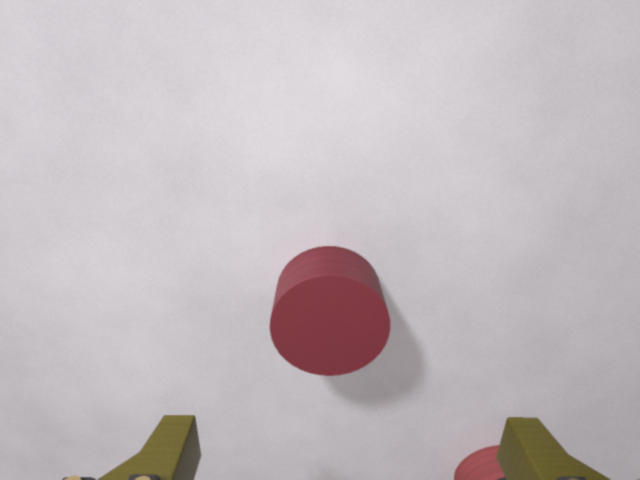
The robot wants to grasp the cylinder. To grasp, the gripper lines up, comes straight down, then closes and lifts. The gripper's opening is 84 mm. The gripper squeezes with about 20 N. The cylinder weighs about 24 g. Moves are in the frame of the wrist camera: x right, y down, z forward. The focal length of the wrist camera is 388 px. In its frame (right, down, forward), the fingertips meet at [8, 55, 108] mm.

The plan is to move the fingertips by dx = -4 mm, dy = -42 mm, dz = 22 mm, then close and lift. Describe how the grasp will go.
It's held firmly, and lifts cleanly.

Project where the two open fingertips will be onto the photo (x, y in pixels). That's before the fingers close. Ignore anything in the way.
[207, 277] and [458, 279]

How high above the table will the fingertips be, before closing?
12 mm

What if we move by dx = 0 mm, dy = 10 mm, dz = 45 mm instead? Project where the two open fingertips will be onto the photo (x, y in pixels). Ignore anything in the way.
[234, 402] and [447, 403]

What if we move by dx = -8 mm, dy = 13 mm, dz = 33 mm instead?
[205, 425] and [436, 426]

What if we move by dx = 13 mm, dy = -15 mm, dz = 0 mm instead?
[246, 380] and [548, 383]

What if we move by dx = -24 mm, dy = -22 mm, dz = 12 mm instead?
[133, 346] and [405, 348]

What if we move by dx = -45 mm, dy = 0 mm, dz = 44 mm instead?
[118, 379] and [333, 381]
